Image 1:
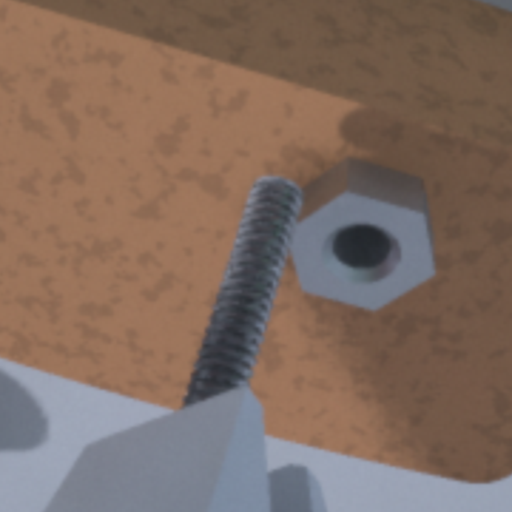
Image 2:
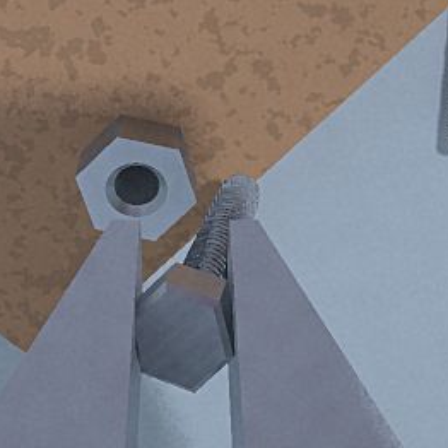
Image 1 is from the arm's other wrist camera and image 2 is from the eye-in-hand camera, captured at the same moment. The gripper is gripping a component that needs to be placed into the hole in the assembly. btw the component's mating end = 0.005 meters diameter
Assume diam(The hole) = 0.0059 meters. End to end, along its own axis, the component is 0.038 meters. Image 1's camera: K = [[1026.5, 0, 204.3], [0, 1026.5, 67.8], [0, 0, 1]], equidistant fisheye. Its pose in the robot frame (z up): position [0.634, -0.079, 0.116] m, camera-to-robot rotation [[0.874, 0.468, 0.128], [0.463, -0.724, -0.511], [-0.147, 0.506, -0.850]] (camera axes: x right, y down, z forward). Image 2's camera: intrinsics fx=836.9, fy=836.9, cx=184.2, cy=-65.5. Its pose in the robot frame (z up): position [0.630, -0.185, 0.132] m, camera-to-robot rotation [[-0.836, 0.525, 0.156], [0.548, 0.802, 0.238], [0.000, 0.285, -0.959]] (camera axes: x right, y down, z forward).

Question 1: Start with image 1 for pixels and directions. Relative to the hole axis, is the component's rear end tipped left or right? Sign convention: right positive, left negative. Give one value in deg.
-8
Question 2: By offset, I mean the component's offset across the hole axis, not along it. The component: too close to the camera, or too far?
Too close
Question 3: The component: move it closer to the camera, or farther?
Farther
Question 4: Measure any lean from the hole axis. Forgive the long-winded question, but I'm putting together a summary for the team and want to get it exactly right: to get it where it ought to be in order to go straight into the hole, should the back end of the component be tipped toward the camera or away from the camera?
Toward
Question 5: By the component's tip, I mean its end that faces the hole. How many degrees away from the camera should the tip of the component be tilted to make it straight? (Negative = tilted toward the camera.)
18°
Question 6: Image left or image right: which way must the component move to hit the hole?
Image right
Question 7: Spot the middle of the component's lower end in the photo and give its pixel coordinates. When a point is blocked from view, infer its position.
[278, 190]
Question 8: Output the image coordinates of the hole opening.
[361, 254]
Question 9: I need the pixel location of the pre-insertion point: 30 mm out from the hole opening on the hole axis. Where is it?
[348, 499]
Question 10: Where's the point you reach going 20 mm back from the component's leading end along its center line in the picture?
[218, 385]
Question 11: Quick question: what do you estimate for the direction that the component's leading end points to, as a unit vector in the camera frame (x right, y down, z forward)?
[0.28, -0.73, 0.63]
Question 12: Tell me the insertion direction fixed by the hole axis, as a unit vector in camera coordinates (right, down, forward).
[0.15, -0.51, 0.85]
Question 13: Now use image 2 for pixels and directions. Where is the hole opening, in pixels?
[136, 190]
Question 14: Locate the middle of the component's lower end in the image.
[240, 192]
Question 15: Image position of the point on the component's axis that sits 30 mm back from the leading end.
[196, 298]
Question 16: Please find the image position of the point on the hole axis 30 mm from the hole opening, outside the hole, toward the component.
[118, 374]
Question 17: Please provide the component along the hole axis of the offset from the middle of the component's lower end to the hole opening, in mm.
4 mm
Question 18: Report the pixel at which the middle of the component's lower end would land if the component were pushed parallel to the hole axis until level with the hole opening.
[238, 173]
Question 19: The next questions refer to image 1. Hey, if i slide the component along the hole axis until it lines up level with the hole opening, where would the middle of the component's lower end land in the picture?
[282, 164]
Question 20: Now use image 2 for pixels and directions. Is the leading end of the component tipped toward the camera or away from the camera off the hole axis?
away
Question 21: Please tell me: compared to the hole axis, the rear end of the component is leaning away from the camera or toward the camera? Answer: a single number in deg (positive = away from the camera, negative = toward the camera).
-16
